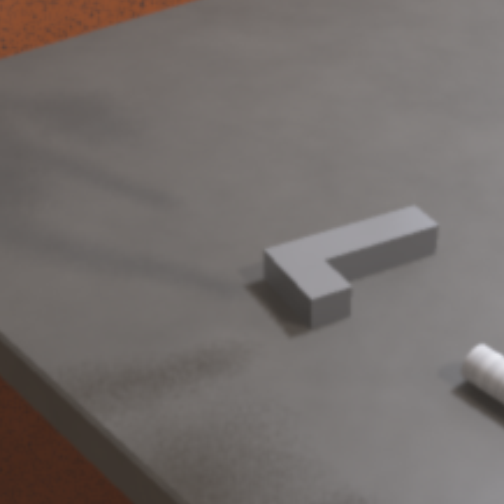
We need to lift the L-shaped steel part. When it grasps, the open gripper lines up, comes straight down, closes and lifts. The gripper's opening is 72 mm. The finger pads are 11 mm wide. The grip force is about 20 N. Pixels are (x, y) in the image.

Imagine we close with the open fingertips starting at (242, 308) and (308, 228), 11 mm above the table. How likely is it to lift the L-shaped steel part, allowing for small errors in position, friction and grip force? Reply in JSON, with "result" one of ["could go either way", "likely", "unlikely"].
{"result": "unlikely"}
